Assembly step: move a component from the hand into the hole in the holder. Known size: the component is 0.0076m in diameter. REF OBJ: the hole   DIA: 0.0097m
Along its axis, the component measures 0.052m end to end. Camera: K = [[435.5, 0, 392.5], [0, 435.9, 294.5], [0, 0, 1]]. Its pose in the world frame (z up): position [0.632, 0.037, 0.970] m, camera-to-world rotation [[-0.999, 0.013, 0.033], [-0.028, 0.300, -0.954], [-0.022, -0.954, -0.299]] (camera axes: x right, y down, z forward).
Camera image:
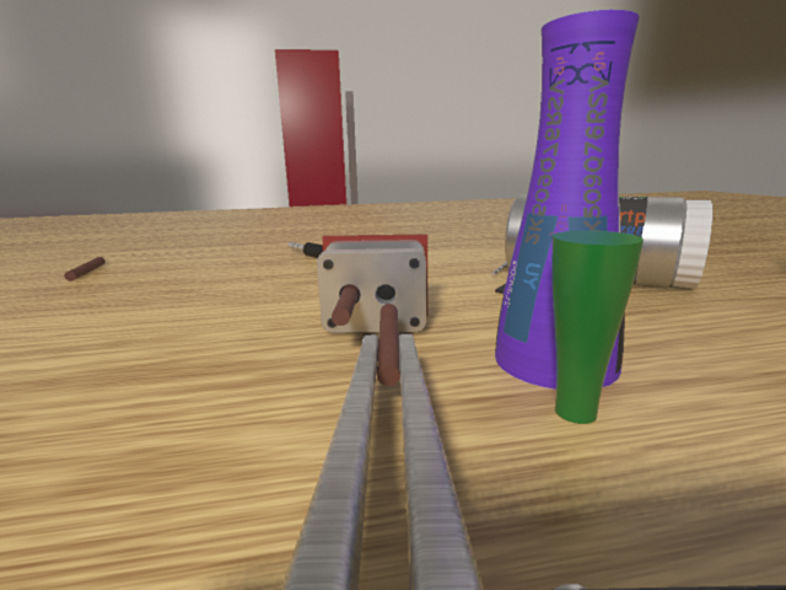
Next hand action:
Tilt the component's back end 2° left and 4° to the near side, pivoting on its leading end. Move the component 2 mm left and 3 mm to the near side. Then guide it straight in.

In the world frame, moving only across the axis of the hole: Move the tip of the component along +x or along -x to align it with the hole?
+x

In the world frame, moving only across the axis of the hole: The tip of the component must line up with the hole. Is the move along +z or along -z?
+z

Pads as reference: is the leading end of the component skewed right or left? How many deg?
0°

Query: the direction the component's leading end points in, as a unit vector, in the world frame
[0.03, -1.00, 0.07]

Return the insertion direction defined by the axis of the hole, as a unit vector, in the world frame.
[0.00, -1.00, 0.00]

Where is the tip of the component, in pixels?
(389, 311)

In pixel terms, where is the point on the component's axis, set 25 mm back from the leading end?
(388, 337)

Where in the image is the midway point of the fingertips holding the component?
(388, 341)

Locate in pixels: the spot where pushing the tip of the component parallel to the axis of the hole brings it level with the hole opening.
(390, 301)
